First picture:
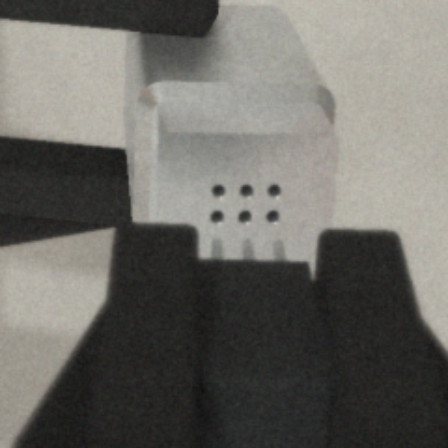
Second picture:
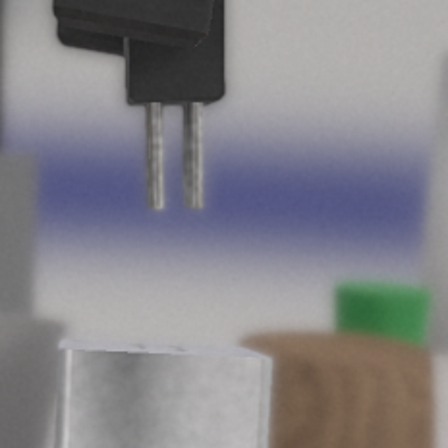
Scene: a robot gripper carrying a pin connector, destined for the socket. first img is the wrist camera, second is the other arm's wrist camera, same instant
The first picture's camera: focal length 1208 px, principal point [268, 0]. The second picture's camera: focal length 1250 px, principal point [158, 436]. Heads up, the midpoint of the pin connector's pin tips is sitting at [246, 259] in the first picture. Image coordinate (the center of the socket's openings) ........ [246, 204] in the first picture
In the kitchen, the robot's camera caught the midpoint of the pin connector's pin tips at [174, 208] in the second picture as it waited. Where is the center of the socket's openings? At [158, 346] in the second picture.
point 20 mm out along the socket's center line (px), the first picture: [281, 320]
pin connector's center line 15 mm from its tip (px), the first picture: [255, 346]
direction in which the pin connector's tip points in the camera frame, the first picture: [-0.06, -0.20, 0.98]
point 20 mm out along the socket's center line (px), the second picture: [172, 49]
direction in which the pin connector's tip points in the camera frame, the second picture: [0.01, 0.98, 0.21]
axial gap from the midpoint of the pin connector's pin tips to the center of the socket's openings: 9.4 mm
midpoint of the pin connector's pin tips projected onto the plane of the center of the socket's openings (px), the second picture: [167, 348]
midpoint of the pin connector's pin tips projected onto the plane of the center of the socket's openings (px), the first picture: [233, 209]

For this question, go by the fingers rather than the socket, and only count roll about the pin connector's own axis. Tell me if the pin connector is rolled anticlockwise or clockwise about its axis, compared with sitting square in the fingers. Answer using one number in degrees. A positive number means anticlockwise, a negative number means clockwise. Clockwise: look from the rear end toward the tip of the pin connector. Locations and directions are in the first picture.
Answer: 0

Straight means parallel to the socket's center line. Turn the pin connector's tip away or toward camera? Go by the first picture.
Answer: toward

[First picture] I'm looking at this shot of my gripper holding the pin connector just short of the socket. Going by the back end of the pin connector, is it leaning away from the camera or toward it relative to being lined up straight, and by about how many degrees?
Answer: Toward the camera, 5°

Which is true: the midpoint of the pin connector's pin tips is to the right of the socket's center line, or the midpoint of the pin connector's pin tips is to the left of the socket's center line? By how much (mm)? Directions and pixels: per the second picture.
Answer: right, 0.6 mm

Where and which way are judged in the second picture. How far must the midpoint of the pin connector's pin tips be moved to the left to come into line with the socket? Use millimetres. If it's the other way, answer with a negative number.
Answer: 0.6
